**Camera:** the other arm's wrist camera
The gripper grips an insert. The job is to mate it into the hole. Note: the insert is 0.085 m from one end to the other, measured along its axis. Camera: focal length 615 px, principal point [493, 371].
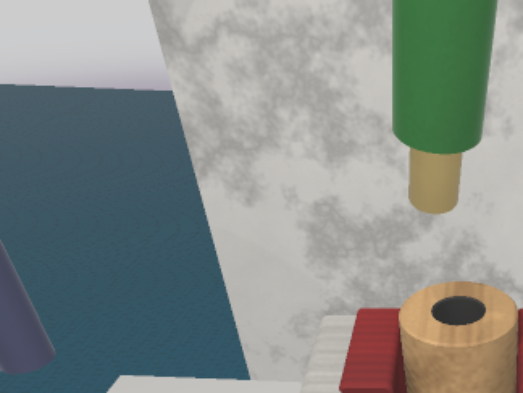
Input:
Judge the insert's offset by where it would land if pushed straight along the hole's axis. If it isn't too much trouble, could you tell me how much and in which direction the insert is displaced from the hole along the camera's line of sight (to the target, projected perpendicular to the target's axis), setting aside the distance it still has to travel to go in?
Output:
5.3 mm away from the camera
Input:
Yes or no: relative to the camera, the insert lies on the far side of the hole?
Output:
Yes
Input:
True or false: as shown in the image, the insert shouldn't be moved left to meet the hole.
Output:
True
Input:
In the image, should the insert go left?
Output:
No
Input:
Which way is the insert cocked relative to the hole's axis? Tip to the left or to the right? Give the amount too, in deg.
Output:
left, 6 deg
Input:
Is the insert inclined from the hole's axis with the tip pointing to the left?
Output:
yes
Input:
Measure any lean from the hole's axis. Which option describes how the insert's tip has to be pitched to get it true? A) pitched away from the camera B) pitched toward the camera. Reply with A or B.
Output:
B
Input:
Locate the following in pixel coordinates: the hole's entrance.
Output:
[458, 310]
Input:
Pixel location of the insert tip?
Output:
[433, 200]
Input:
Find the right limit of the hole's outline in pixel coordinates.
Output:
[484, 309]
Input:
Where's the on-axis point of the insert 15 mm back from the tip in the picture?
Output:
[438, 108]
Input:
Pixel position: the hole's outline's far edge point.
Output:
[457, 296]
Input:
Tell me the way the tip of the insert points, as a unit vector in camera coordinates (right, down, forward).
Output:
[-0.12, 0.65, 0.75]
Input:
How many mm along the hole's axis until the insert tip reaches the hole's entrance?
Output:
17.4 mm
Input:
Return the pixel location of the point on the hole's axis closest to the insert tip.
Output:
[454, 213]
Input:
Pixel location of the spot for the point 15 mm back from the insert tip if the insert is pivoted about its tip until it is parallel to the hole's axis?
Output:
[426, 100]
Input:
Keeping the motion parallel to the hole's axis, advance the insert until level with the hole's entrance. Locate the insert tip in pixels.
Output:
[439, 294]
